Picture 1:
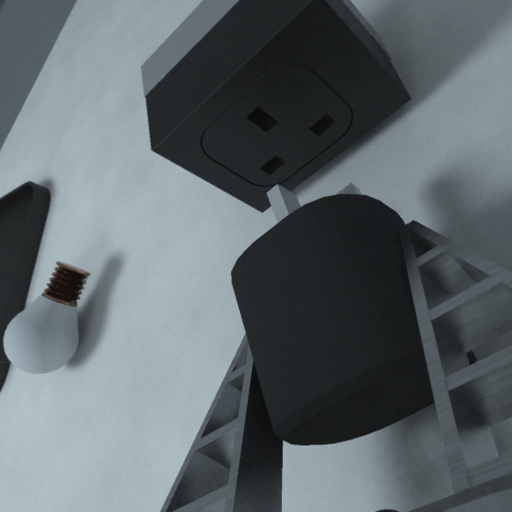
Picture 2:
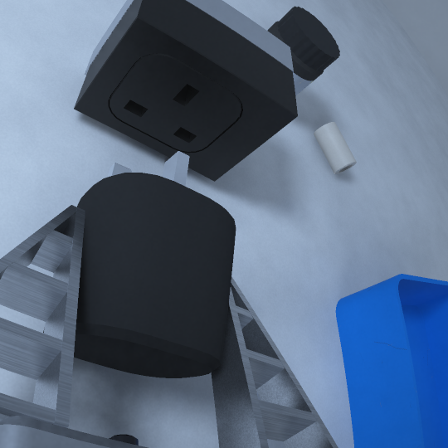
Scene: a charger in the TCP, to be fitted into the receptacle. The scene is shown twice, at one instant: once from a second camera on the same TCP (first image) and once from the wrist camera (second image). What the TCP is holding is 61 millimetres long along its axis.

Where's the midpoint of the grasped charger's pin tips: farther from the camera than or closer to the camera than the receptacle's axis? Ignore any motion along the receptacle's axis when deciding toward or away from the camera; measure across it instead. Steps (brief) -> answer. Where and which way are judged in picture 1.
Picture 1: tip at [297, 201], receptacle at [278, 131]
Picture 2: tip at [164, 168], receptacle at [174, 107]
Let g be the gap along the axis, d the offset away from picture 1's camera, and s the offset to the right in picture 1
s ≈ -0.8 mm
In picture 1 it looks 20.0 mm out along the axis: 0.68 g + 0.74 d = 20.0
In picture 2 it looks 0.1 mm across the axis (right is positive): -0.81 d + 0.58 s = 0.1
Solving: g = 30.2 mm, d = -0.7 mm
Answer: closer
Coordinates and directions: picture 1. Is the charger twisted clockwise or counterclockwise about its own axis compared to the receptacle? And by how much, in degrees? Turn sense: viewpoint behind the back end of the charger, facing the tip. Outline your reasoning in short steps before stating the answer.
Across its tip, its midline runs from [262, 229] to [335, 171]
Matched to the receptacle, that would run from [262, 229] to [336, 171]
So it's rolled about 0°
Answer: 0°
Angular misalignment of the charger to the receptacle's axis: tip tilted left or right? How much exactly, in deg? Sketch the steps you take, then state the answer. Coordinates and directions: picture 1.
Tip at [297, 201]
50 mm back along its center line: [362, 361]
If it were straight, that would be at [348, 362]
The difference has a component of 13.1 px right
At about 4.33 px/mm, that's 13.1 / 4.33 = 3.0 mm
Its back end leans asin(3.0 / 50) = 3° that way, so its tip points left
Answer: left, 3°
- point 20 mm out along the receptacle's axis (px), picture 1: [292, 176]
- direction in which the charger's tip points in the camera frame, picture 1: [-0.30, -0.79, 0.53]
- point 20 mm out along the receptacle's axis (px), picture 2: [167, 147]
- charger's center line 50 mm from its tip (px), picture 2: [136, 319]
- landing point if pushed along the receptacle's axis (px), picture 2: [175, 105]
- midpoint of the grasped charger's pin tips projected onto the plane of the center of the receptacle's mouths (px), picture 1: [275, 131]
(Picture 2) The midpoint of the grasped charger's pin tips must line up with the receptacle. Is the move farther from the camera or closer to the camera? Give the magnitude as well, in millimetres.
farther, 1.1 mm
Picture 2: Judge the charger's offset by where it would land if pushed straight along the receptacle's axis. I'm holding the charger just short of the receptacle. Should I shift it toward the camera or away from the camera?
I should shift it away from the camera.
